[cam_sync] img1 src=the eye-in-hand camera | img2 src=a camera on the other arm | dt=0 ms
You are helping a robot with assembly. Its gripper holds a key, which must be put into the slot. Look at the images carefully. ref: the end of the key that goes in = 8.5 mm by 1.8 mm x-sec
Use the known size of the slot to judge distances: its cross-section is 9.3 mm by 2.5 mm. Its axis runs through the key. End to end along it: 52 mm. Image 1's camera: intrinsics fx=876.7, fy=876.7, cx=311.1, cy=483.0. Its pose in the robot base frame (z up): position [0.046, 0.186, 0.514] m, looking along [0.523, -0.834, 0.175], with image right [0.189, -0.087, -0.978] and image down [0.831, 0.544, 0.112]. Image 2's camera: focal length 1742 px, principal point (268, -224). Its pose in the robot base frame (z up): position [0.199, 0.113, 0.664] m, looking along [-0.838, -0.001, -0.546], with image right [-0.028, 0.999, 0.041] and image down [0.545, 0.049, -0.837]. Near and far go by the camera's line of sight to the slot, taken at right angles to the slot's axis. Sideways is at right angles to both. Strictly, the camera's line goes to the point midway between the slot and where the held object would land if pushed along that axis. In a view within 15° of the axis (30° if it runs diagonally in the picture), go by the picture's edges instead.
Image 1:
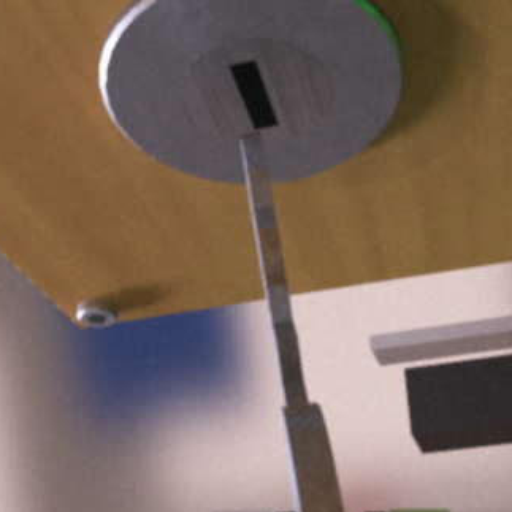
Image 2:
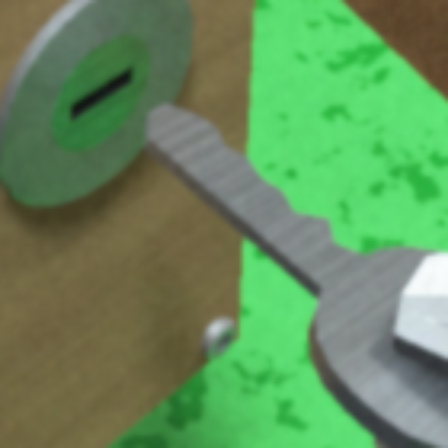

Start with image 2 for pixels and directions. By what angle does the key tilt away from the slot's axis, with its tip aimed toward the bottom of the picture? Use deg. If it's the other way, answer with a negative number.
-3
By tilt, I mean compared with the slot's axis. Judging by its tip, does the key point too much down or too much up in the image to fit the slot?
up
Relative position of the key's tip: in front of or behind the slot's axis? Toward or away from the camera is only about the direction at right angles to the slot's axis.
behind
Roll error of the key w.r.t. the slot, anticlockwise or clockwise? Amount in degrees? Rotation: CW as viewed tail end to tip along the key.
clockwise, 11°
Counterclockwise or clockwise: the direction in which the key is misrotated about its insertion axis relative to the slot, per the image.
clockwise
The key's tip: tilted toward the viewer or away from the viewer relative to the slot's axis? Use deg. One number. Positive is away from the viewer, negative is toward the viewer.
-5
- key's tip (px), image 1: (251, 142)
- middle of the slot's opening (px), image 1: (255, 96)
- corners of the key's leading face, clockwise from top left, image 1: (240, 134), (260, 131), (261, 150), (242, 152)
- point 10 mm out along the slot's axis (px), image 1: (259, 186)
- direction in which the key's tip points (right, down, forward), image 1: [-0.16, -0.94, 0.29]
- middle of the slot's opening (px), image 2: (102, 93)
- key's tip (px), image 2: (155, 113)
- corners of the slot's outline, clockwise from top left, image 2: (69, 105), (133, 64), (133, 81), (70, 122)
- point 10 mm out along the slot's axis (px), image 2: (164, 140)
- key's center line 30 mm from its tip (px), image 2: (361, 289)
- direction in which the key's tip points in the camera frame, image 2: [-0.72, -0.49, 0.50]
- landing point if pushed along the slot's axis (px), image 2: (115, 83)
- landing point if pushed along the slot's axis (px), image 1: (248, 82)
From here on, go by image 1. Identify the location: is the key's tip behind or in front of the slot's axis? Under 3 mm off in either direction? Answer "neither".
neither
